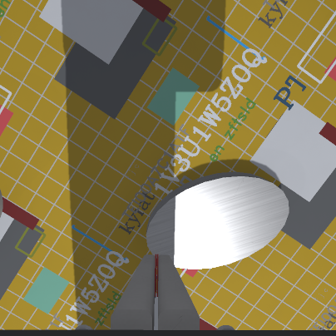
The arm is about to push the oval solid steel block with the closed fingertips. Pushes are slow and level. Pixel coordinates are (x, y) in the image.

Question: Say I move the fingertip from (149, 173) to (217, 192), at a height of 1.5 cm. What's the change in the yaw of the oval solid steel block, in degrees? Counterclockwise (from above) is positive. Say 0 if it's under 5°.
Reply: -22
